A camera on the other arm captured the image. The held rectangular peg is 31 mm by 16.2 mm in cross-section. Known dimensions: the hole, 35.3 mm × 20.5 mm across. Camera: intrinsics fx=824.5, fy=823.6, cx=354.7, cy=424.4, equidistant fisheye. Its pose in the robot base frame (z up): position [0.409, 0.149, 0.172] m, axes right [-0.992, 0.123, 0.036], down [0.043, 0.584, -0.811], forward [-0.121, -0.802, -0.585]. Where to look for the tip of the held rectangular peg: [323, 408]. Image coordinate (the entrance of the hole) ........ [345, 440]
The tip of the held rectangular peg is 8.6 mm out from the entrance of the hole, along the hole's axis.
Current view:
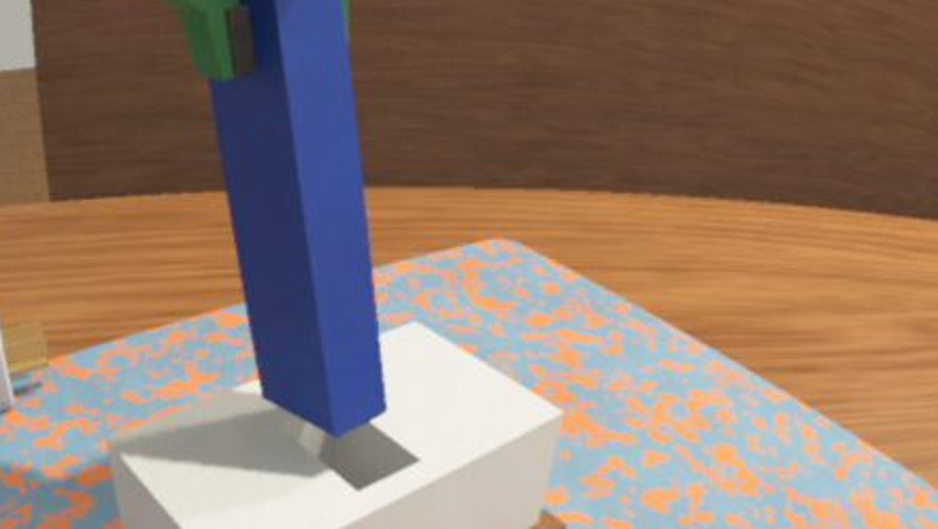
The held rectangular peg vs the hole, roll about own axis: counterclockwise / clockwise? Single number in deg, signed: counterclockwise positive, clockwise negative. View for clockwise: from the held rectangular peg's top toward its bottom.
+1.1
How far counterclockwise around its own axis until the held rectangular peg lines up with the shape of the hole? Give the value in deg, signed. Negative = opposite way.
-1.1
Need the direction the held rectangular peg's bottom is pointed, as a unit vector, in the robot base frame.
[-0.13, 0.13, -0.98]
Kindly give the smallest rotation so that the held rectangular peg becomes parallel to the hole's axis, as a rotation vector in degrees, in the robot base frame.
[-7, -8, 0]
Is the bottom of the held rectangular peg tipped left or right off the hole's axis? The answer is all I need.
right
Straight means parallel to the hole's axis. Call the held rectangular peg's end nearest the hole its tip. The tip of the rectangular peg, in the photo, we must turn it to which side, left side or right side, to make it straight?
left
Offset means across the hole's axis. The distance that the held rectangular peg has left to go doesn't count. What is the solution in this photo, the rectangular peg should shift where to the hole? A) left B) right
B
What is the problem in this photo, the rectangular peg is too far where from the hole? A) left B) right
A
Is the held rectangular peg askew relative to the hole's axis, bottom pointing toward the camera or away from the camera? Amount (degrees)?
toward, 6.4°
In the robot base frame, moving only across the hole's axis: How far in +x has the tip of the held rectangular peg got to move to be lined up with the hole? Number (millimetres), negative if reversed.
-6
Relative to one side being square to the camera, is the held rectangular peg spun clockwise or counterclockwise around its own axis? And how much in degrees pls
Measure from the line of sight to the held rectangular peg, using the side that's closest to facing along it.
counterclockwise, 33.4°
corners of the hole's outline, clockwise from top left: [273, 421], [335, 396], [421, 460], [357, 492]
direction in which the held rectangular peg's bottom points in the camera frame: [0.11, 0.87, 0.49]
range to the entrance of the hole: 21.1 cm
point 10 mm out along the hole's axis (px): [347, 408]
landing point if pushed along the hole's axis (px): [322, 435]
